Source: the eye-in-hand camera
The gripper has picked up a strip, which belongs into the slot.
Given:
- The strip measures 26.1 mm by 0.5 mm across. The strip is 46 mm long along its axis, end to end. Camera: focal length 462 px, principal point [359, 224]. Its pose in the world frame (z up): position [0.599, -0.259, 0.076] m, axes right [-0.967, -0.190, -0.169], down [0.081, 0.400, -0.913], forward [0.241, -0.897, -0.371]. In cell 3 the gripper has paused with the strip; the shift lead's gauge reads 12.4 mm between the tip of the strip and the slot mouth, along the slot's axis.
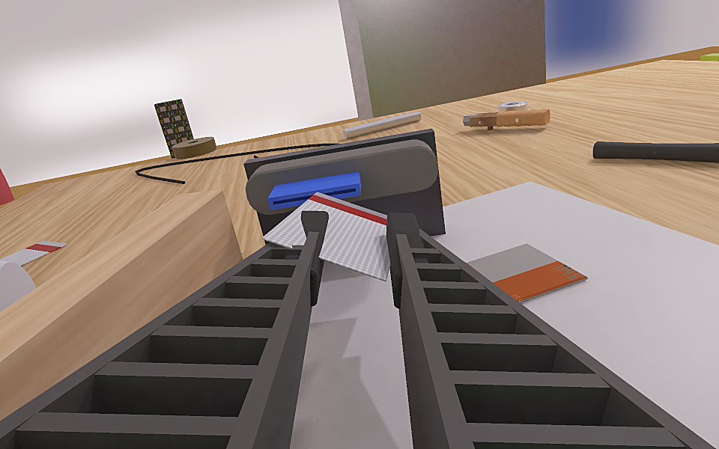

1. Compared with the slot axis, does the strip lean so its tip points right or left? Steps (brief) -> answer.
Tip at [358, 206]
30 mm back along its center line: [339, 236]
If it were straight, that would be at [358, 250]
The difference has a component of 21.0 px left
At about 4.32 px/mm, that's 21.0 / 4.32 = 4.9 mm
Its tail end leans asin(4.9 / 30) = 9° that way, so its tip points right
So: right

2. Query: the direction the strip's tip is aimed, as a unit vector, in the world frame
[0.06, -0.99, -0.14]

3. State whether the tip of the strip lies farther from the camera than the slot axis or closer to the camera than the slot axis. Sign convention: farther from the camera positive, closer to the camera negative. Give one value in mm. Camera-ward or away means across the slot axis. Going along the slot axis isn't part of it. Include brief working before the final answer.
Tip at [358, 206], slot at [314, 196]
Gap along the axis ≈ 12.4 mm
Pushed straight in, it lands at [359, 193]
Its miss has a component of 10.8 px closer to the camera
Scale that way ≈ 2.98 px/mm
Offset = 10.8 / 2.98 = 3.6 mm
So: -3.6

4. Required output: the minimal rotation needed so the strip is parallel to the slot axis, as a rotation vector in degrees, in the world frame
[-8, -1, 7]

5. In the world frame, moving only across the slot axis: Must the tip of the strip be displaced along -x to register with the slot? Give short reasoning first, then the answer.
Move right ≈ -13.9 mm, along [-0.93, -0.18, -0.33]
Move farther from the camera ≈ 3.6 mm, along [0.33, 0.06, -0.94]
x: -13.9 × -0.93 + 3.6 × 0.33 = 14.1 mm
So: no

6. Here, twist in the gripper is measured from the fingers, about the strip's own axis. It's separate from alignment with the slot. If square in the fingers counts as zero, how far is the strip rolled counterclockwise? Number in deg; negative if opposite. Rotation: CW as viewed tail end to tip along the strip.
-15

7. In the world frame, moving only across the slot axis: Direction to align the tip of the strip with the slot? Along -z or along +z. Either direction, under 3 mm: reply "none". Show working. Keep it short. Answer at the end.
Move right ≈ -13.9 mm, along [-0.93, -0.18, -0.33]
Move farther from the camera ≈ 3.6 mm, along [0.33, 0.06, -0.94]
z: -13.9 × -0.33 + 3.6 × -0.94 = 1.2 mm
So: none

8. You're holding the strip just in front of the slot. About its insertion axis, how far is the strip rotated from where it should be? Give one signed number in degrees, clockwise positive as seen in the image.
+26°

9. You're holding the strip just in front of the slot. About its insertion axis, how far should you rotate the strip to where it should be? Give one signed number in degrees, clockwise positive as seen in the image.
-26°

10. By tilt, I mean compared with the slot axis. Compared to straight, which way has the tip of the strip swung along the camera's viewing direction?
Away from the camera

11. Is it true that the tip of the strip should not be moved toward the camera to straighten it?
No
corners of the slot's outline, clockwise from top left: [273, 201], [354, 188], [355, 191], [274, 204]
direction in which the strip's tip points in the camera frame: [0.15, -0.26, 0.95]
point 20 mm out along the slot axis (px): [307, 220]
